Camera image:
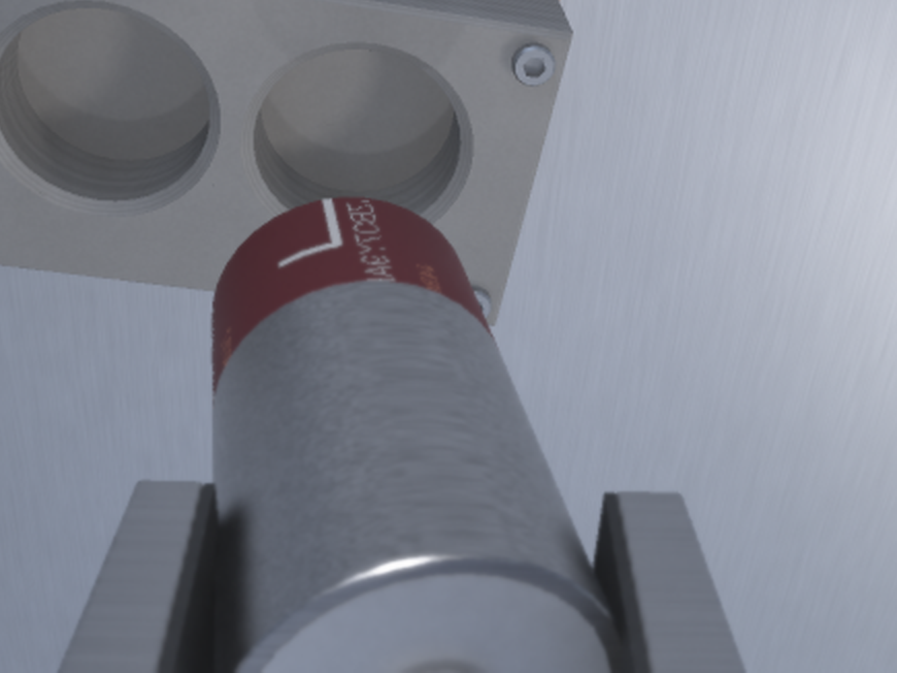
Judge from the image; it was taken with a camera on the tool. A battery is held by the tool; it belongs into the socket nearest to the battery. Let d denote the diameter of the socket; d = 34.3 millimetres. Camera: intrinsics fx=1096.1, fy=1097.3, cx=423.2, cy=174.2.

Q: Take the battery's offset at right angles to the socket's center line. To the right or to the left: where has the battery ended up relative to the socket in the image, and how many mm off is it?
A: To the left, 1.7 mm

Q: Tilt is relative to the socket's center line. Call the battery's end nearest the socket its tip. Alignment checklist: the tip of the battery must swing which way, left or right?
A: right

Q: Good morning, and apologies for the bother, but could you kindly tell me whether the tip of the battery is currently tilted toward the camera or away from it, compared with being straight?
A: Away

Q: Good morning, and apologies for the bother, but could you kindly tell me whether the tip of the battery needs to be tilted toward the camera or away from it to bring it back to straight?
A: Toward

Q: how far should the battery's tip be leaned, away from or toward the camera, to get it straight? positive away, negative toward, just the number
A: -5°
